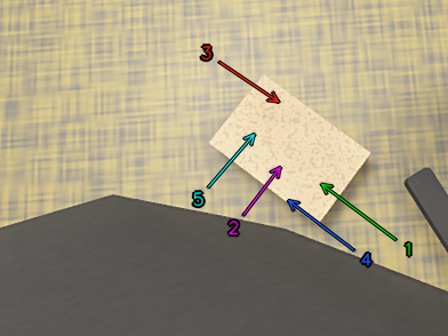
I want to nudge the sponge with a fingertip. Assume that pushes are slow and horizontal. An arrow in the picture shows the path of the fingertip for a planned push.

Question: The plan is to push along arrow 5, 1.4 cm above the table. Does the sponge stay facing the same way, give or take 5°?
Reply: No
